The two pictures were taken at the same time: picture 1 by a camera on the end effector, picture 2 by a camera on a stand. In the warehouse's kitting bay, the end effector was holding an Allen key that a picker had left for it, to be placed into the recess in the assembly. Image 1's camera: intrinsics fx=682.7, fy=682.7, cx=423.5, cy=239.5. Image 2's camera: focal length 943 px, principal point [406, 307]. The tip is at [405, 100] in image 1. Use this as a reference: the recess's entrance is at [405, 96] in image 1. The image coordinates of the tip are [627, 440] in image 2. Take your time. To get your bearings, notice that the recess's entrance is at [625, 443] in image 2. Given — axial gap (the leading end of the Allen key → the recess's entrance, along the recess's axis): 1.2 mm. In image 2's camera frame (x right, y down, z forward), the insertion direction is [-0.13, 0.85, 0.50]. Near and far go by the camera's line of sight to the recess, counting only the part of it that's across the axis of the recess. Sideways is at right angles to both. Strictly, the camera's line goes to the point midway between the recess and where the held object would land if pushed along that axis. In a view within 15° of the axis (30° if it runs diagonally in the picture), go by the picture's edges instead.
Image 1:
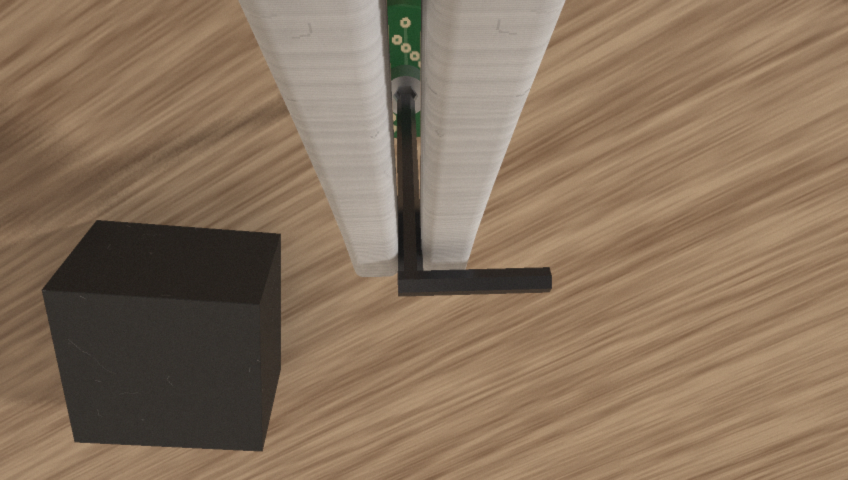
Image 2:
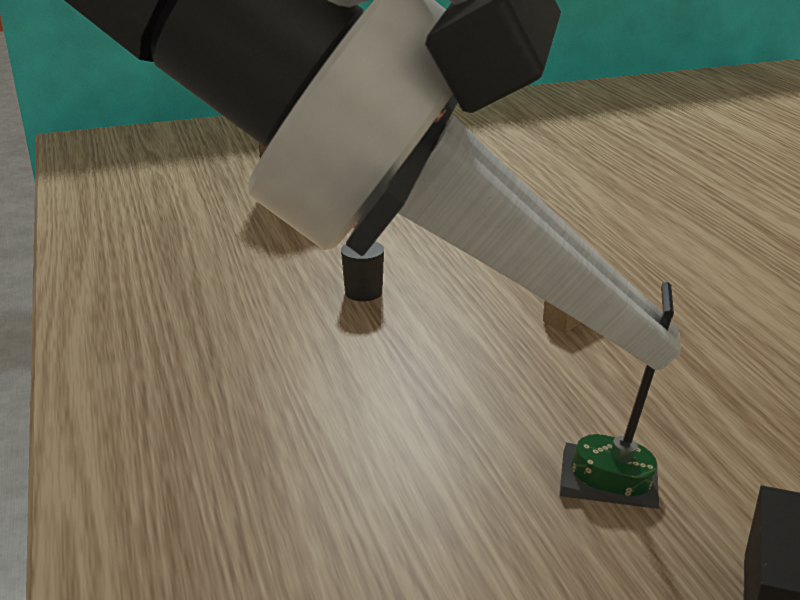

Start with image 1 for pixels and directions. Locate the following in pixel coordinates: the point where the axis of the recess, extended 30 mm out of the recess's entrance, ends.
[407, 182]

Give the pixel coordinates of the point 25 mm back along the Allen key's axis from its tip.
[407, 171]

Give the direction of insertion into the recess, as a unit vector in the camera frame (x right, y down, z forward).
[-0.03, -0.62, 0.78]

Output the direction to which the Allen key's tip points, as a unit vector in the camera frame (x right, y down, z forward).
[-0.03, -0.62, 0.78]

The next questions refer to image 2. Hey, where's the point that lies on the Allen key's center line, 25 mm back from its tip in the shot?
[646, 382]

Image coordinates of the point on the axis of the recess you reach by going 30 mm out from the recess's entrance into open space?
[648, 372]

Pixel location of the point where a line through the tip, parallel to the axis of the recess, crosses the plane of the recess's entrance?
[626, 443]

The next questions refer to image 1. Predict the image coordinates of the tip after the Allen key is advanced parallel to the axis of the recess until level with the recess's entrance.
[405, 97]

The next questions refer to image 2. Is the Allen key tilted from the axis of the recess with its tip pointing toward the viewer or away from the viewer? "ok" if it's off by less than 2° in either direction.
ok

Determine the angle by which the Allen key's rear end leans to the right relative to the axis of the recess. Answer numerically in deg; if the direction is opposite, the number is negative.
0.0
